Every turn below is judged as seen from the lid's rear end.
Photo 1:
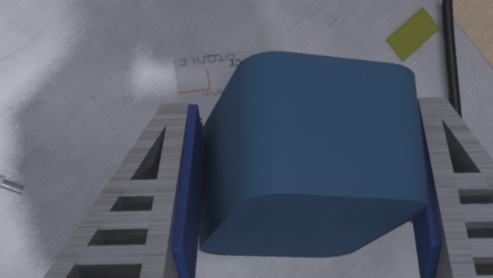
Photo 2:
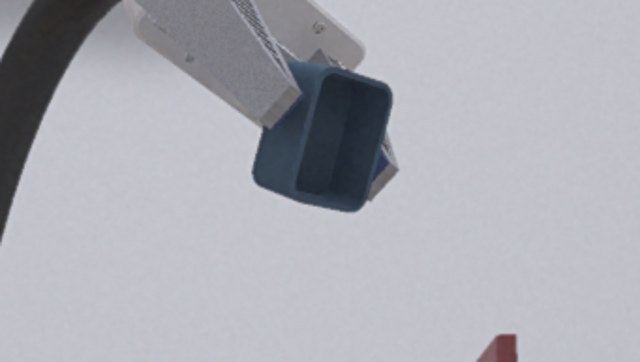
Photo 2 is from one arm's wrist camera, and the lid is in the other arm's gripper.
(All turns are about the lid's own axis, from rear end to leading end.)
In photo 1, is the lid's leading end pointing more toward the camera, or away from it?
away
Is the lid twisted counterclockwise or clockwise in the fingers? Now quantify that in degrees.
clockwise, 19°
